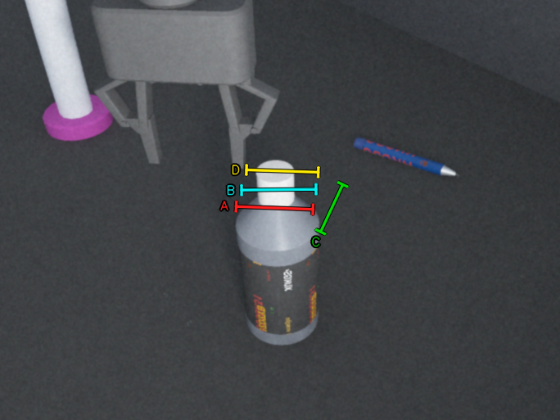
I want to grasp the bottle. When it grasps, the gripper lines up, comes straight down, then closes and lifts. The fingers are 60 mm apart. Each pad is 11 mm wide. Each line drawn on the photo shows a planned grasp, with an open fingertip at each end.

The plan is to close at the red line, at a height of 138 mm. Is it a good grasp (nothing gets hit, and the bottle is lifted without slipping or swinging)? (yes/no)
yes
